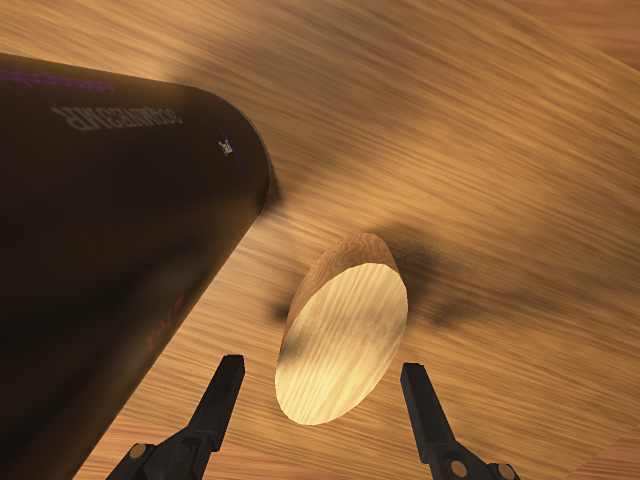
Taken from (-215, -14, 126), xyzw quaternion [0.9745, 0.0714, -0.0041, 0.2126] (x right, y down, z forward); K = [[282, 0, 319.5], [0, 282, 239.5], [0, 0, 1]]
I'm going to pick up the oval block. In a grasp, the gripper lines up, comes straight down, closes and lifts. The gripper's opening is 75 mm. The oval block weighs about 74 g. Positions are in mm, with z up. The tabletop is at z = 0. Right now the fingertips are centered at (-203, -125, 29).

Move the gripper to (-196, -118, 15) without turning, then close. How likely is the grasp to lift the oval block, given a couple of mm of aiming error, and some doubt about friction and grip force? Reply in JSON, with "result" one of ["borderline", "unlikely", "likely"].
{"result": "likely"}

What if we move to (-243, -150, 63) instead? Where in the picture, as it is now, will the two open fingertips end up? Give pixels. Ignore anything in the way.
(119, 464) and (304, 475)

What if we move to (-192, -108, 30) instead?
(268, 343) and (435, 350)

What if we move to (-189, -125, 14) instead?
(278, 344) and (420, 351)

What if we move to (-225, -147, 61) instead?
(166, 458) and (349, 468)
